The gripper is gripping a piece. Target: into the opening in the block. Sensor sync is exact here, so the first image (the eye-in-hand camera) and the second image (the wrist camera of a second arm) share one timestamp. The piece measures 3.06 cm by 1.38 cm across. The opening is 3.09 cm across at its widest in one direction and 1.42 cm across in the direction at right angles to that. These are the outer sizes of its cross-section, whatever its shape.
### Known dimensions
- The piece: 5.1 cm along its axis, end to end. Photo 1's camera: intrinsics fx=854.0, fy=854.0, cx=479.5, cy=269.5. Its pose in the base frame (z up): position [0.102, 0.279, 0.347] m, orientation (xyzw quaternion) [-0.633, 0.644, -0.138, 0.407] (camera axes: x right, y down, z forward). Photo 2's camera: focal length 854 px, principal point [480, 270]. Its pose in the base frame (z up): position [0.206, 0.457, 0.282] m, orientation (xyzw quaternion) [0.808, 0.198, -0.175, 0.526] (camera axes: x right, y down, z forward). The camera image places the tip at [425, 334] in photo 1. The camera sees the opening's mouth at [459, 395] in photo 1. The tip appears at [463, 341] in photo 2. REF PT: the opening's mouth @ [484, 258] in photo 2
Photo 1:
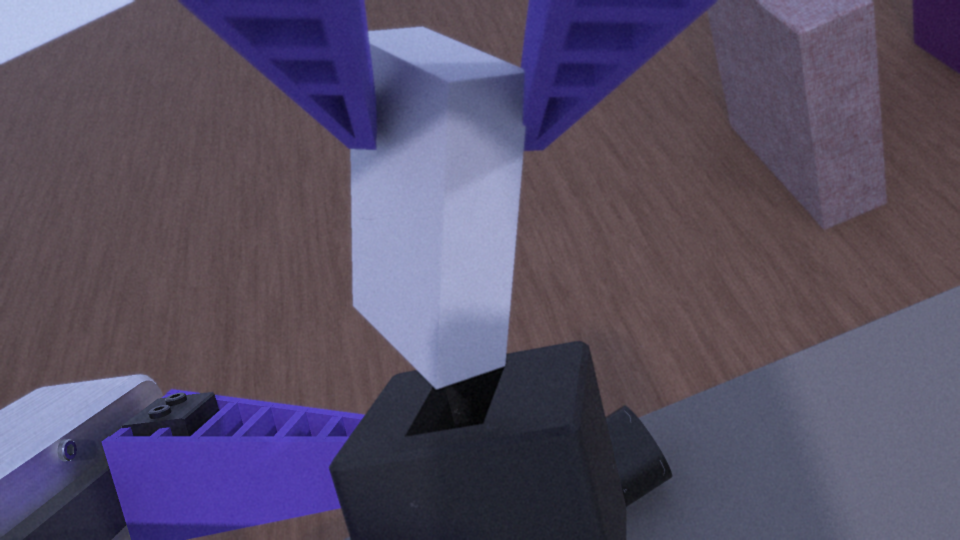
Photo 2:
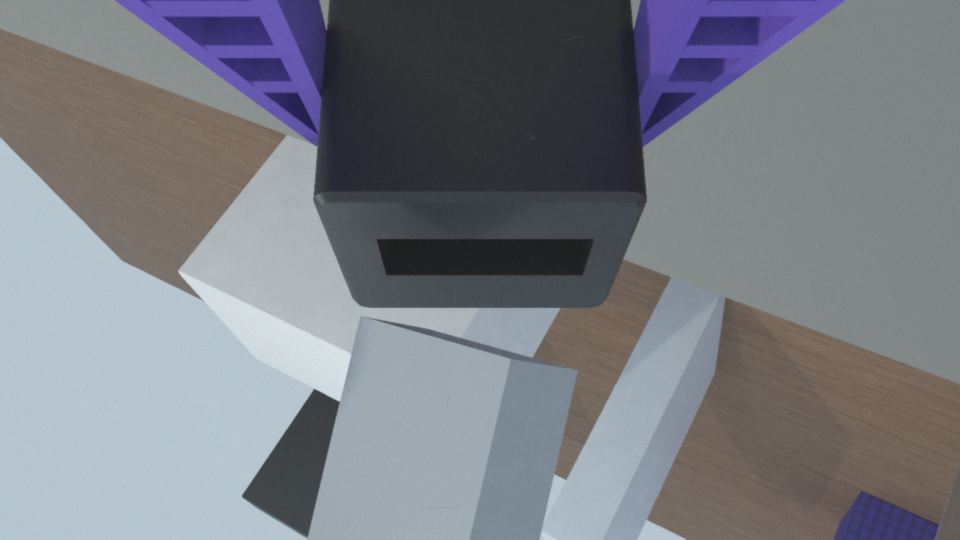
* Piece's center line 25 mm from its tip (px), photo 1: [429, 207]
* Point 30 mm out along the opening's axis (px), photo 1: [419, 242]
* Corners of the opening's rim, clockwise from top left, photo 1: [440, 372], [507, 360], [483, 424], [404, 437]
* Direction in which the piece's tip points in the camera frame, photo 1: [-0.06, 0.88, 0.47]
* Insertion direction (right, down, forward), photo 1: [0.24, 0.95, 0.20]
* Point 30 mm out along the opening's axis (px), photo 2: [485, 461]
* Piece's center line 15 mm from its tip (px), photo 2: [439, 446]
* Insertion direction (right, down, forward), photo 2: [0.00, -0.93, 0.37]
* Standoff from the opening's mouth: 13.8 mm
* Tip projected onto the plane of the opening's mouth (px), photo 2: [464, 251]
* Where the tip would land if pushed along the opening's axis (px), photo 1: [444, 404]
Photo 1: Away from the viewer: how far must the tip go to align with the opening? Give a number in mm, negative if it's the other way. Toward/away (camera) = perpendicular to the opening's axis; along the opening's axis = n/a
+2.2
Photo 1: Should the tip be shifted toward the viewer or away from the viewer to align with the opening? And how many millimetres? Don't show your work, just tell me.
Away, 2.2 mm
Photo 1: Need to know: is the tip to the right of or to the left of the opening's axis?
Left
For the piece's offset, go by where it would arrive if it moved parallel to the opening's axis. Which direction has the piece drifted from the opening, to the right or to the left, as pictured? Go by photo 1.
It has drifted to the left.
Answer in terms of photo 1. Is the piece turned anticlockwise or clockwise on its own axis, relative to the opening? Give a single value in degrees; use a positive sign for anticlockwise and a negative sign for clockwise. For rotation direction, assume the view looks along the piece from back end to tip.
+41.8
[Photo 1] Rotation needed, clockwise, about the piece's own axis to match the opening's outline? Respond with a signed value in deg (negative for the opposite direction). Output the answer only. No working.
+41.8
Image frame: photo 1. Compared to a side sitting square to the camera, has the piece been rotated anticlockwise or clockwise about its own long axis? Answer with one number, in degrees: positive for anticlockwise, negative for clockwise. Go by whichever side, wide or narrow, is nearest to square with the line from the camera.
+31.5
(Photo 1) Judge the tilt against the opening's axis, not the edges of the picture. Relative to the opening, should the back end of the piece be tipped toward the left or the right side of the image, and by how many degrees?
Toward the left side, 14.4 degrees
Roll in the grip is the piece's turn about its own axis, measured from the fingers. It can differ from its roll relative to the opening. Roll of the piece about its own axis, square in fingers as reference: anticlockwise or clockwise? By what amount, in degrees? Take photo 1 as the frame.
Anticlockwise, 31.8 degrees
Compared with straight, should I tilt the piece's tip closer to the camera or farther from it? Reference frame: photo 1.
Closer to the camera.
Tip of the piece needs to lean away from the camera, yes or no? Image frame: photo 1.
No
